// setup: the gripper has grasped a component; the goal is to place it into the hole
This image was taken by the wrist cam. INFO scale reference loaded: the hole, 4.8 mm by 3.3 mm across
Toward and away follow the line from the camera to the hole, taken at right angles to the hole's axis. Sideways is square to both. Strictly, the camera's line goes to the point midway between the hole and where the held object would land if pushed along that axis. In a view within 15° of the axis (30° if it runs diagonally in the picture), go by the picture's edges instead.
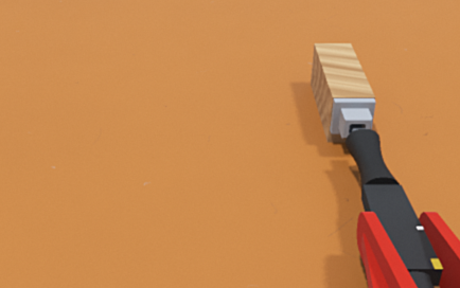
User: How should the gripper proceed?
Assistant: It's lined up and straight, so guide it straight in.
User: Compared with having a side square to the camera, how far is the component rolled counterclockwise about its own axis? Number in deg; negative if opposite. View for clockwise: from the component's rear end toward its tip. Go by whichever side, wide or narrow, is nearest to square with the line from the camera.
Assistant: -25
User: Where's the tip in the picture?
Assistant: (358, 132)
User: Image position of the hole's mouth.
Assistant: (357, 129)
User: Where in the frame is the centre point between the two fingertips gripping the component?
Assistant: (393, 224)
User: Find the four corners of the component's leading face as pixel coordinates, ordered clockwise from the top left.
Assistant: (352, 128), (366, 128), (365, 136), (351, 136)
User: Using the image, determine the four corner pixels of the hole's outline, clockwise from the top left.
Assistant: (349, 124), (366, 124), (364, 134), (348, 134)
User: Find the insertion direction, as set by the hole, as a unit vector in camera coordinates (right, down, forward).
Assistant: [0.00, -0.59, 0.81]
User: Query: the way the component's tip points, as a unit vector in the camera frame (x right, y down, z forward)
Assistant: [0.00, -0.59, 0.81]
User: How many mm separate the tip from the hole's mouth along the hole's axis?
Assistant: 2 mm
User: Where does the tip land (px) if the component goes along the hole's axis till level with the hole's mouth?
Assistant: (357, 128)
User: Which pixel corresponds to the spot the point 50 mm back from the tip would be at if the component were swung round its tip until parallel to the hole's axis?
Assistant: (396, 233)
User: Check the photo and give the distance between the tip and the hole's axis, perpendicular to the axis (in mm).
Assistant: 0 mm
